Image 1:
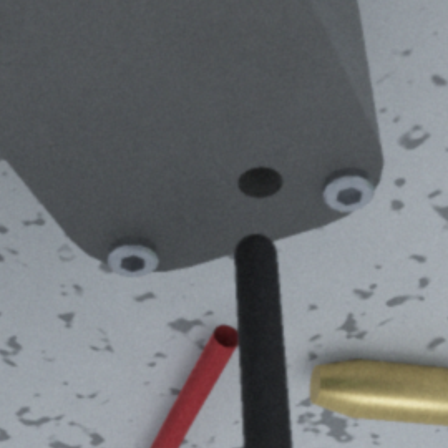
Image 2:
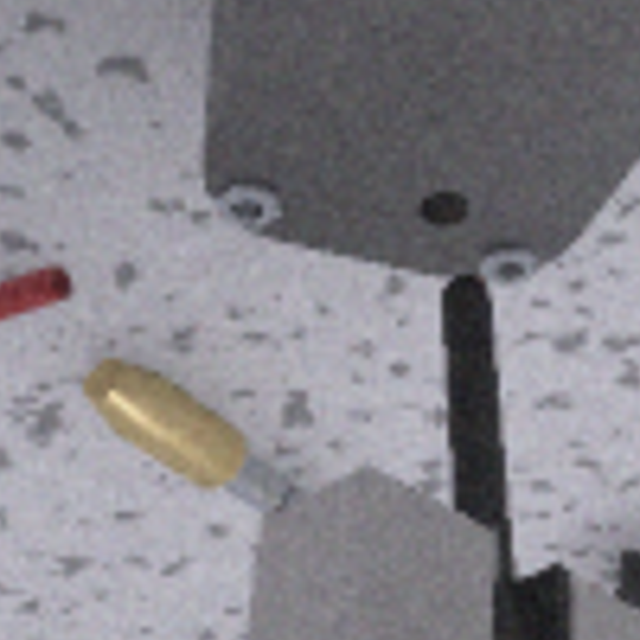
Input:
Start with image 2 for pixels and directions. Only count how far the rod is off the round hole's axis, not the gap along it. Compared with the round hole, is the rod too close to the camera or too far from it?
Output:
Too close

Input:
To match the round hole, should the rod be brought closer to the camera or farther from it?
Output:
Farther

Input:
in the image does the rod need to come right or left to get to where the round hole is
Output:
left

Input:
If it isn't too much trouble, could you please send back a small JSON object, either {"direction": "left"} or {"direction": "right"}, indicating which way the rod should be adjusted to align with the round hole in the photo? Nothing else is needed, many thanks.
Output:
{"direction": "left"}
